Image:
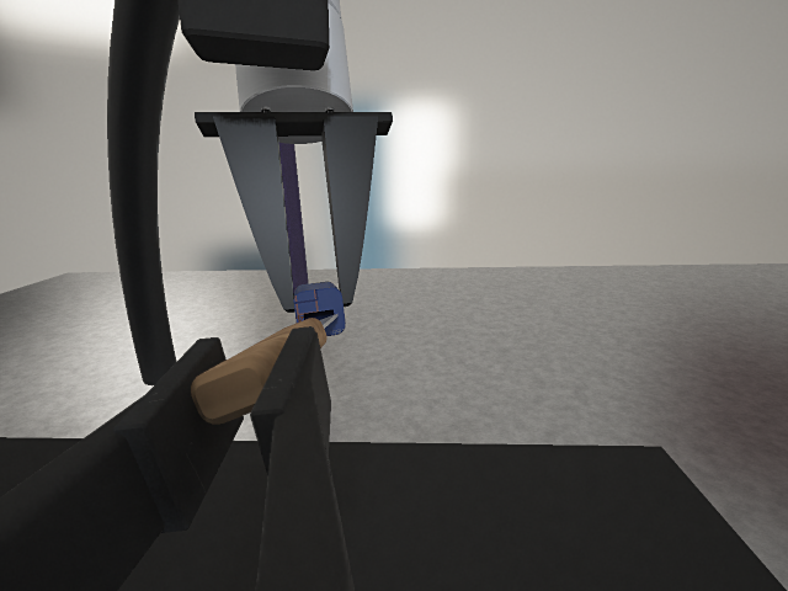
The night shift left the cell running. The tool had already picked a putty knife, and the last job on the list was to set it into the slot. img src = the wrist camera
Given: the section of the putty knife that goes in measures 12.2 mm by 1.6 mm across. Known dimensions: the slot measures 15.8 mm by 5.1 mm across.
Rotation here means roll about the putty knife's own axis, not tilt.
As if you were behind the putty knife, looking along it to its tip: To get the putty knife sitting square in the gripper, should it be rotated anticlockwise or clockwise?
Clockwise
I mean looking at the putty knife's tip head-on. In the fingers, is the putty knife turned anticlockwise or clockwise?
Clockwise
